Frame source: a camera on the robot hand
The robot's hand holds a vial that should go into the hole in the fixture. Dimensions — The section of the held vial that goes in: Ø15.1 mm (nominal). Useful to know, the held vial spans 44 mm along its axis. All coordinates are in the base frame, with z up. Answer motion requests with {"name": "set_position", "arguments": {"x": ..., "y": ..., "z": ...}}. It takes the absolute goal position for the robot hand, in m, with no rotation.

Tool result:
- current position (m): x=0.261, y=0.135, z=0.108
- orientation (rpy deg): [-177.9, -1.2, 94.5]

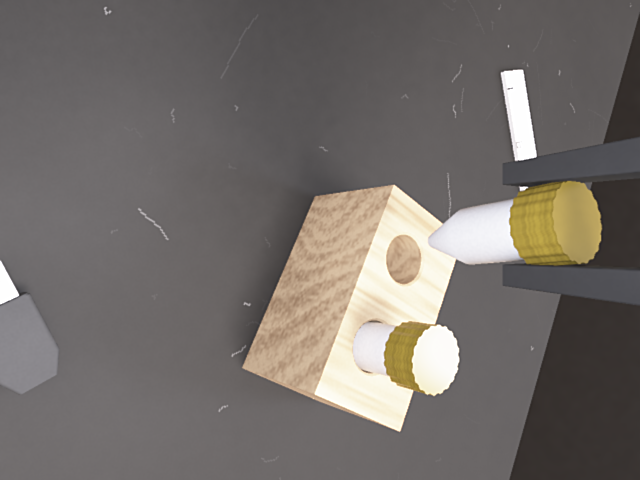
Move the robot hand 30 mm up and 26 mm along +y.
{"name": "set_position", "arguments": {"x": 0.261, "y": 0.161, "z": 0.138}}

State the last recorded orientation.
[-177.9, -1.2, 94.5]
